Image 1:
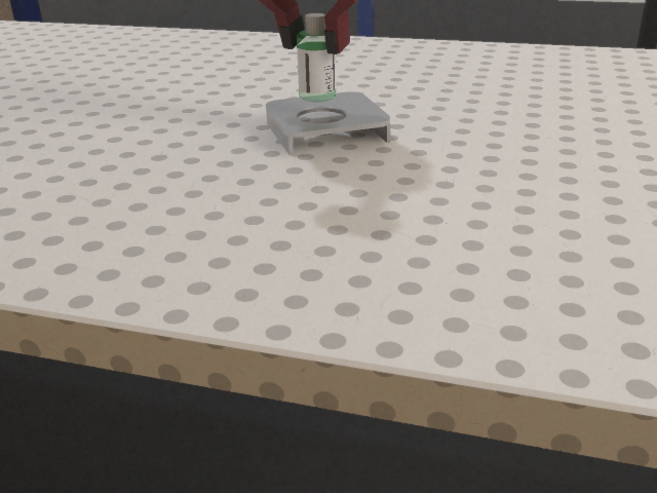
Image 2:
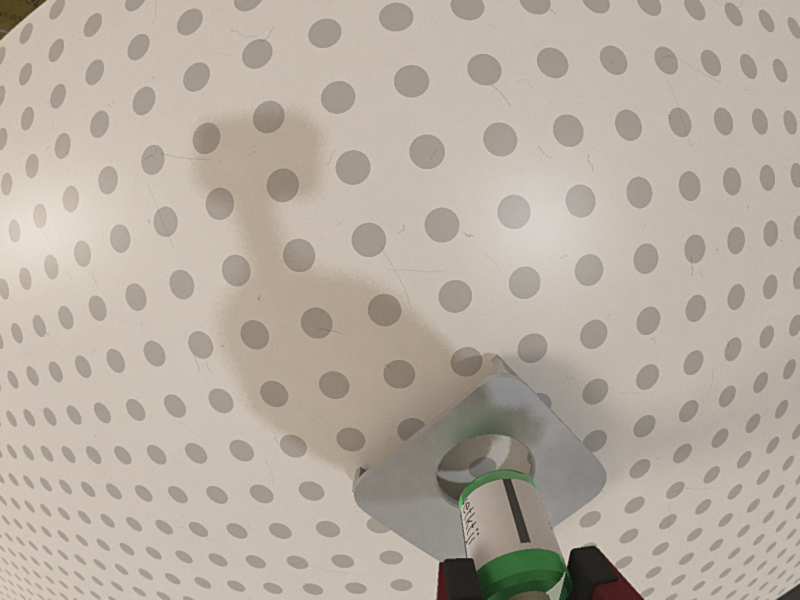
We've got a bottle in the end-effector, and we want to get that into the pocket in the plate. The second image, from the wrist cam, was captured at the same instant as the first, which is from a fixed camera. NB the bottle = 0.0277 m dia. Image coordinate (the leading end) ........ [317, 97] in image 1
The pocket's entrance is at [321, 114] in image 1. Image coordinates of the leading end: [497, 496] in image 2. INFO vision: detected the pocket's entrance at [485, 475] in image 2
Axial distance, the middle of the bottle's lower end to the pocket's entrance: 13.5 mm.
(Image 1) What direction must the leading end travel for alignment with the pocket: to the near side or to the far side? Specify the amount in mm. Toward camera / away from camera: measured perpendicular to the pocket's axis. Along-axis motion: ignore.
0 mm
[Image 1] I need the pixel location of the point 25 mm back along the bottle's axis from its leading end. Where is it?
[316, 63]
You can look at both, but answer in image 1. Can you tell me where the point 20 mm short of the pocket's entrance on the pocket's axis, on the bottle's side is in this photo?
[320, 88]
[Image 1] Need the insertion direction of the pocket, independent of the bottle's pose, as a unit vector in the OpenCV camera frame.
[0.02, 0.88, 0.48]
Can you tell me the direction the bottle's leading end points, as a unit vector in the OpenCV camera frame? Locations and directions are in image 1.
[0.02, 0.88, 0.48]
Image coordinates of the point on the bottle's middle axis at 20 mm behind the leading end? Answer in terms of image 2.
[507, 536]
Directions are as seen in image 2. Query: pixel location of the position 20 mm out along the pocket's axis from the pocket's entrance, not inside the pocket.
[494, 511]
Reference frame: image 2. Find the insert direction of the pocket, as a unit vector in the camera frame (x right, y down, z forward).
[0.03, -0.25, 0.97]
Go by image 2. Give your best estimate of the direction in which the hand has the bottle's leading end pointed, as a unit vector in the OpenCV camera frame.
[0.02, -0.25, 0.97]
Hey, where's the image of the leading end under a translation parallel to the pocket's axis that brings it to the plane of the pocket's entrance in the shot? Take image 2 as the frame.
[491, 472]
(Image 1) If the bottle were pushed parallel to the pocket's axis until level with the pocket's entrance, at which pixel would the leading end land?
[318, 114]
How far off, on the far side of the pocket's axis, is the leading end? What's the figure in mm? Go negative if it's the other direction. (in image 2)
-1
